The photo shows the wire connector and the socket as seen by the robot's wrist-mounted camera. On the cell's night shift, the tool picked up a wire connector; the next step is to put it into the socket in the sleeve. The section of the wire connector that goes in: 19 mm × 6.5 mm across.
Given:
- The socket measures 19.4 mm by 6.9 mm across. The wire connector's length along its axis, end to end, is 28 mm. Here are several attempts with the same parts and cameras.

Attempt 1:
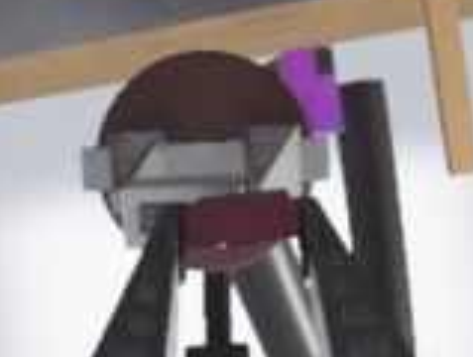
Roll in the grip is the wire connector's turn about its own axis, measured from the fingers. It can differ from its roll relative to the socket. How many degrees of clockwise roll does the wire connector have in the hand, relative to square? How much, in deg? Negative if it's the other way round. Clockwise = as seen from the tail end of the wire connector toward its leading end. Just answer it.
-4
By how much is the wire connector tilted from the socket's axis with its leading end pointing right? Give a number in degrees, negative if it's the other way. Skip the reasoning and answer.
1
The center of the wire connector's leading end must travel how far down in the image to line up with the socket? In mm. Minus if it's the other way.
2
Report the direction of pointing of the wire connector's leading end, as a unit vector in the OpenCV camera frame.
[0.04, -0.09, 1.00]

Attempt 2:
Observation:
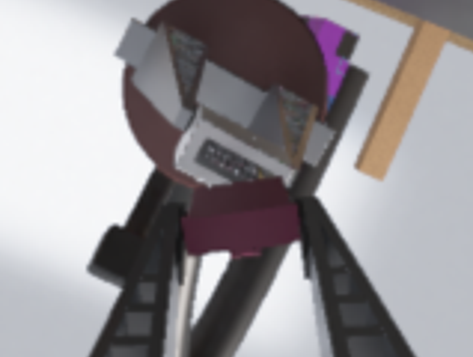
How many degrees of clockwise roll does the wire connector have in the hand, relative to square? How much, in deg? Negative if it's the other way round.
-5
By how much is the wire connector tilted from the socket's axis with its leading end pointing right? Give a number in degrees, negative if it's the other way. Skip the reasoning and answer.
2
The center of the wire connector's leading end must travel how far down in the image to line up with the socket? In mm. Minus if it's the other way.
0
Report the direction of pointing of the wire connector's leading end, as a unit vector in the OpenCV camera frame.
[0.02, -0.22, 0.97]

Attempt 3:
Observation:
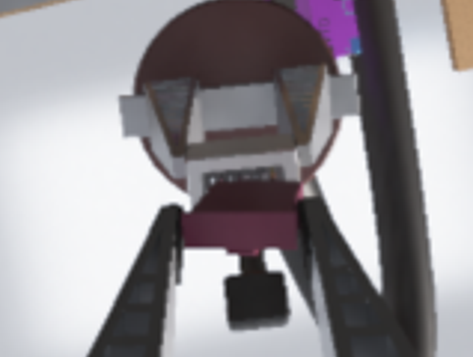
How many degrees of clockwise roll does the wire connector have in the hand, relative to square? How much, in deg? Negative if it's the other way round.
0
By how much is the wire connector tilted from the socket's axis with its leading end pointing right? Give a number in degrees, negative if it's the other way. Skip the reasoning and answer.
9
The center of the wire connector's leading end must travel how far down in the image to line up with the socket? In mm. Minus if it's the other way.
1
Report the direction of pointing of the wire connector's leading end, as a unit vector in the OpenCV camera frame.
[0.17, -0.23, 0.96]

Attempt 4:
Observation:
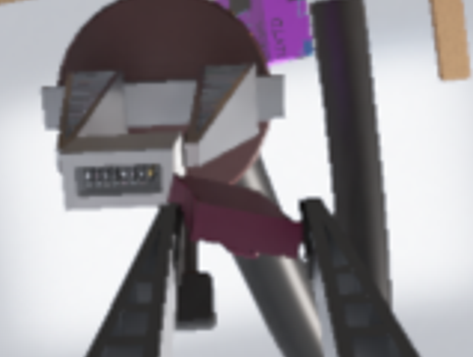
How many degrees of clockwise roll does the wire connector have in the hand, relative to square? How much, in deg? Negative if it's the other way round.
17
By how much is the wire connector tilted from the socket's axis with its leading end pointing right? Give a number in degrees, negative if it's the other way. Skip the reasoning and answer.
-15
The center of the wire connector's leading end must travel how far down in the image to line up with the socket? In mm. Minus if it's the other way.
-1
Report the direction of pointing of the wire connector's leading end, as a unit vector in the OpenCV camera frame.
[-0.23, -0.23, 0.95]

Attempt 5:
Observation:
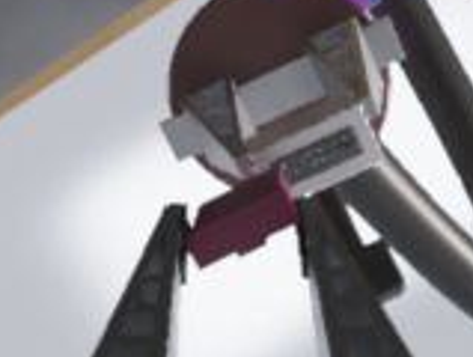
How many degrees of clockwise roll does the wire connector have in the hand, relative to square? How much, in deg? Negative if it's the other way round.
-24
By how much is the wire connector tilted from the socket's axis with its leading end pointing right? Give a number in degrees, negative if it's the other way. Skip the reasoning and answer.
2
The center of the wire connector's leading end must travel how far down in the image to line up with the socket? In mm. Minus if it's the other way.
-8
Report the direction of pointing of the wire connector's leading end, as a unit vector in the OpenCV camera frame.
[0.06, -0.20, 0.98]

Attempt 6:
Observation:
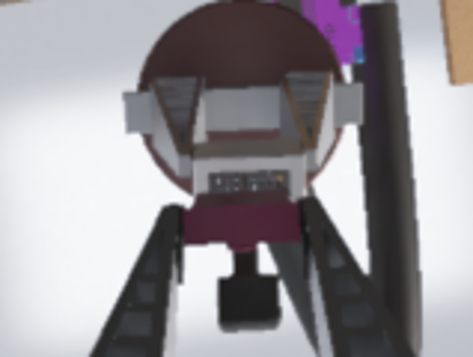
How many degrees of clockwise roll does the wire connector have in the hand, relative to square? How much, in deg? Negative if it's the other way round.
0
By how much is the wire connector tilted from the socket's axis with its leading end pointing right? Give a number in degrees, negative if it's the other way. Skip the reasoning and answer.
1
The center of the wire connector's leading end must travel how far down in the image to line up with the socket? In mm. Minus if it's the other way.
0
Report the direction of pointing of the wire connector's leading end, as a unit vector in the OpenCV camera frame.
[0.03, -0.11, 0.99]

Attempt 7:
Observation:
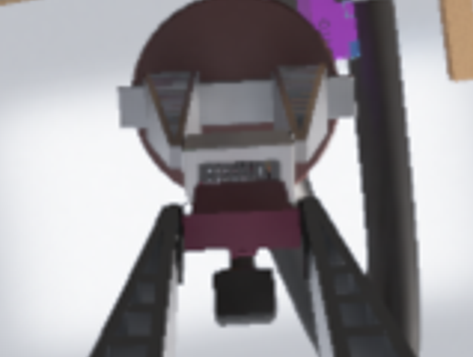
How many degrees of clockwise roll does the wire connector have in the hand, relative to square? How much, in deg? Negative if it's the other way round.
0
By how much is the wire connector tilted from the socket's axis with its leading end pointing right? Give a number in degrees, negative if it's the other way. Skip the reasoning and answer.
0
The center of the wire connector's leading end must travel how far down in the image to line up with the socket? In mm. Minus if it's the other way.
0
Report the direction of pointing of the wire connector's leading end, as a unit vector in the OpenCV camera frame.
[0.02, -0.22, 0.97]

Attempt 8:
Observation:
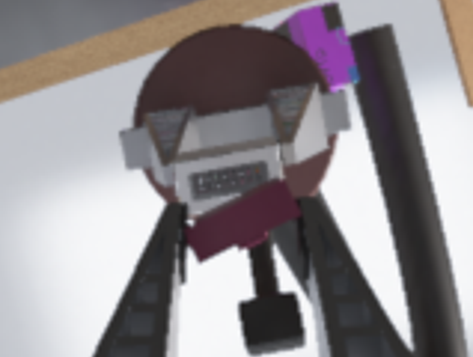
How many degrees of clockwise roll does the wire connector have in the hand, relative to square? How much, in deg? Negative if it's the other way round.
-24
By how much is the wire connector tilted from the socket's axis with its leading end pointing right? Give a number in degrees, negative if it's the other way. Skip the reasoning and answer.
1
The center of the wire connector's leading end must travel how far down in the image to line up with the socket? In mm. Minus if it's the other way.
-2
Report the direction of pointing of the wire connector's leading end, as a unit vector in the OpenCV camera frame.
[0.06, -0.07, 1.00]
